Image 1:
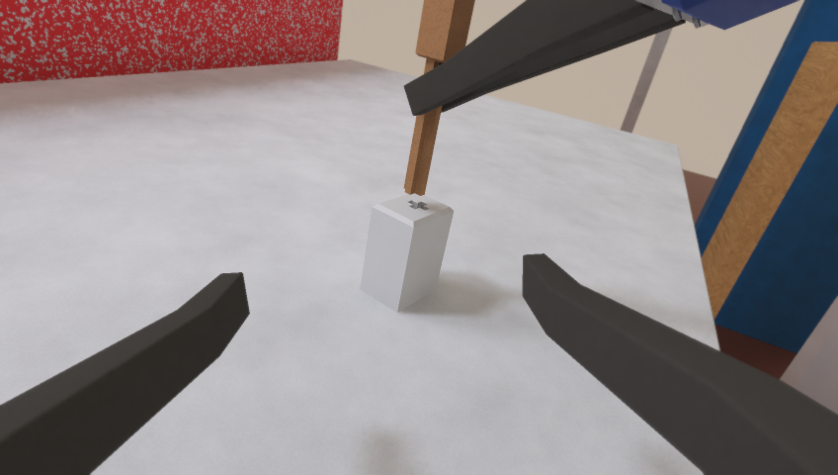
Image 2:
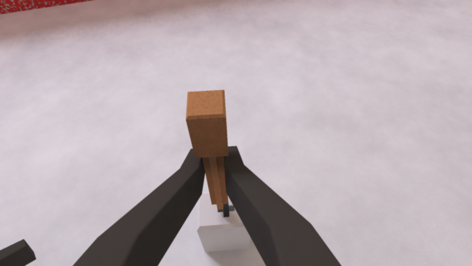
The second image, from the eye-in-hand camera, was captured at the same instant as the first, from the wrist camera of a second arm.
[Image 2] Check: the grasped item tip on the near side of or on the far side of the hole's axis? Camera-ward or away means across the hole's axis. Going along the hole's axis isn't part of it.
far side
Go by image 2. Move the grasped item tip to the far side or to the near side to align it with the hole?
near side
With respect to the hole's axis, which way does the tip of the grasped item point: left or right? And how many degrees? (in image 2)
0 degrees
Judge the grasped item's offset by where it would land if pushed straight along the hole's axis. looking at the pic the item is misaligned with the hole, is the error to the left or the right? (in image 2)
to the left
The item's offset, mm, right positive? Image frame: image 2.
-3.4 mm
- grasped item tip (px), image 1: (414, 191)
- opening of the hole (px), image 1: (418, 205)
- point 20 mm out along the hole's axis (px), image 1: (425, 168)
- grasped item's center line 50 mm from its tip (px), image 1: (432, 91)
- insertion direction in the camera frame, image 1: [-0.18, 0.88, 0.45]
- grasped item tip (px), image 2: (219, 201)
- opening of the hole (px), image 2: (226, 208)
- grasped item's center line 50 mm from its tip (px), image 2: (214, 160)
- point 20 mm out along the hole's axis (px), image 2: (224, 195)
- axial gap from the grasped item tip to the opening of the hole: 7.7 mm
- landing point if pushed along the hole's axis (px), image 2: (220, 206)
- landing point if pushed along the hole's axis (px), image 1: (411, 205)
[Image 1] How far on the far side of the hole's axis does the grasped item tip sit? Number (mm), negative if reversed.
-1.9
